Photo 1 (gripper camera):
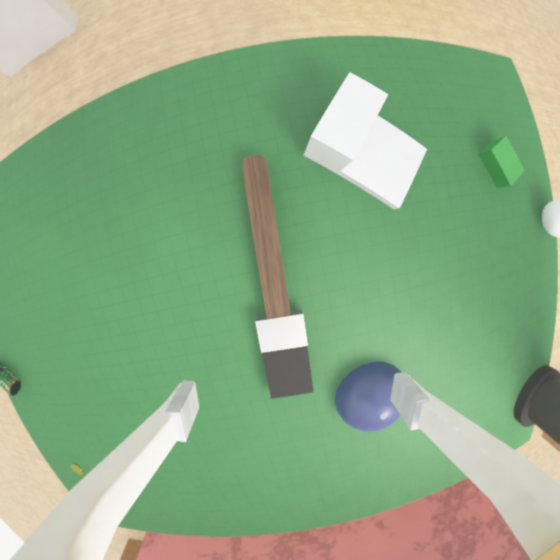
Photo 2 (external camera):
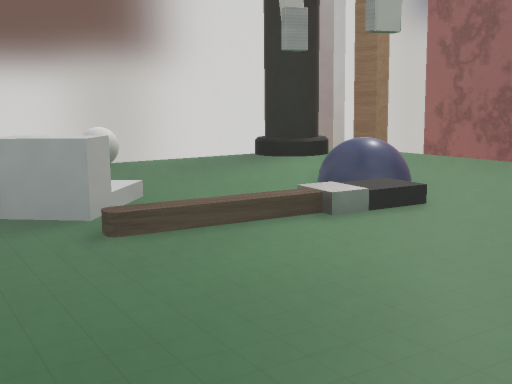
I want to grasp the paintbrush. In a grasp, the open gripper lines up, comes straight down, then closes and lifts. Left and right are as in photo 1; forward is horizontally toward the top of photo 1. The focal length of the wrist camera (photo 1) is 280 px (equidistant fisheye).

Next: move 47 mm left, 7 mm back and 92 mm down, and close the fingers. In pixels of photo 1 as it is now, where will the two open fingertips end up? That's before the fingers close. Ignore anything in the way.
(171, 339) and (291, 339)

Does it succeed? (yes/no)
no
